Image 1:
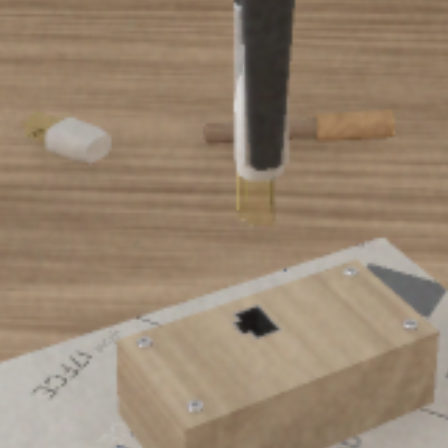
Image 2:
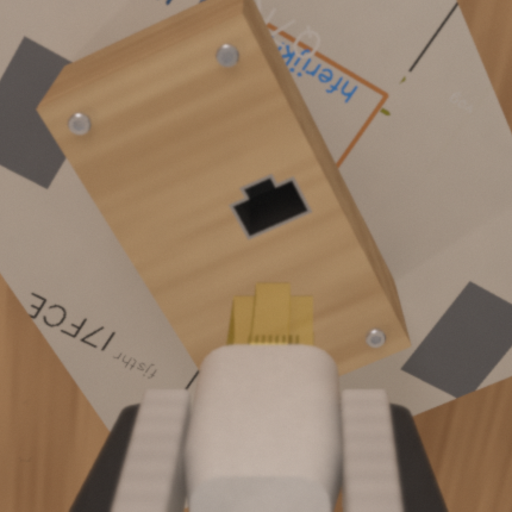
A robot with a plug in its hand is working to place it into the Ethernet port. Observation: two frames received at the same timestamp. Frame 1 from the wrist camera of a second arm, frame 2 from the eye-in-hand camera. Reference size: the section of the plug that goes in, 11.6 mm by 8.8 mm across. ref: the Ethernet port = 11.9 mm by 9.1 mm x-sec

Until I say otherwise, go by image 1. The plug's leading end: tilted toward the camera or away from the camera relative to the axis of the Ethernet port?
away
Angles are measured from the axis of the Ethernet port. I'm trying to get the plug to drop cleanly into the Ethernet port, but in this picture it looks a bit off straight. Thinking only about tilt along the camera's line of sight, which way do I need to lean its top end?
Away from the camera
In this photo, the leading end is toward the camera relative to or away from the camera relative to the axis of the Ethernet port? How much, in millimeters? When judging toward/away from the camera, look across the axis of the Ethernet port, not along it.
away, 0.1 mm
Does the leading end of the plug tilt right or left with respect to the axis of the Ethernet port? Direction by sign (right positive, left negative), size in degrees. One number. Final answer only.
+1
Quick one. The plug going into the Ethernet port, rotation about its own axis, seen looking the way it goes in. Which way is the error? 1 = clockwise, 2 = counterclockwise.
1
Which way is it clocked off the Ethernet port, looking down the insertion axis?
Clockwise
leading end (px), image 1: (259, 213)
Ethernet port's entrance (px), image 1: (257, 321)
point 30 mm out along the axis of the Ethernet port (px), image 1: (259, 223)
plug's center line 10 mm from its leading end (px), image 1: (259, 179)
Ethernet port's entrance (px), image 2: (270, 208)
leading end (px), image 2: (273, 314)
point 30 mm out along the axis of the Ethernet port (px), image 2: (272, 303)
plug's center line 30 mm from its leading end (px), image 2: (263, 464)
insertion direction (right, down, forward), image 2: [-0.05, -0.34, 0.94]
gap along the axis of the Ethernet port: 33.0 mm
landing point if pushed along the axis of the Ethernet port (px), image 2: (271, 208)
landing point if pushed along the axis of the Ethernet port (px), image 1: (257, 321)
